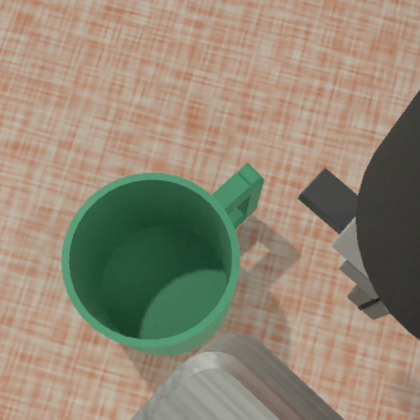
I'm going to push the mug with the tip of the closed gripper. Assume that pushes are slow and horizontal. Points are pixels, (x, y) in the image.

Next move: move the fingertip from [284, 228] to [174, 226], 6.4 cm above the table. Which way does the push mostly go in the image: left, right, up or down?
left

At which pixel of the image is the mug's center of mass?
[167, 269]

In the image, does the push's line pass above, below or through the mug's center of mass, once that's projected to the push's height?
Above it

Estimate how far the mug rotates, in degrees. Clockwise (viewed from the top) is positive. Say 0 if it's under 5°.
-26
